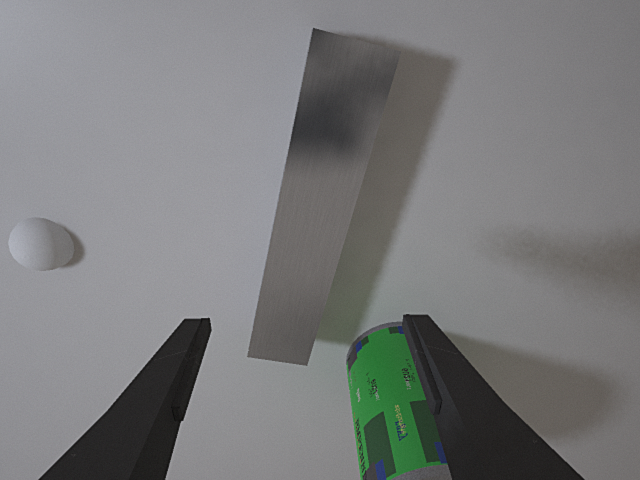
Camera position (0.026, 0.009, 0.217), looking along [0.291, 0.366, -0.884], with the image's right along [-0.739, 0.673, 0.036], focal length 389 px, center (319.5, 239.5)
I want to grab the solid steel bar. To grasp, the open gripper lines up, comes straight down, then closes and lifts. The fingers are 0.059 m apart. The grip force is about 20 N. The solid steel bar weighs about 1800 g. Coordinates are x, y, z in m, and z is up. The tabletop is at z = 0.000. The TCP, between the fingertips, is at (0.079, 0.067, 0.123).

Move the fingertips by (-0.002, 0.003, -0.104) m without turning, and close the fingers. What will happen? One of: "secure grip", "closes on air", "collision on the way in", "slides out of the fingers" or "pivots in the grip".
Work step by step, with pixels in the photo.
Open fingertips: (257, 199) and (365, 198)
Their height above the table: 0.019 m
Way in: clear.
The fingers overlap it by 0.012 m from their tips.
Width at the pads: 0.040 m
Once gripped, the pads press on it about 10° from head-on.
Weight: about 1800 g
Center of mass: (309, 221), 0.016 m horizontally from the middle of where it's gripped
That's more twist than the pads can resist.
Answer: pivots in the grip
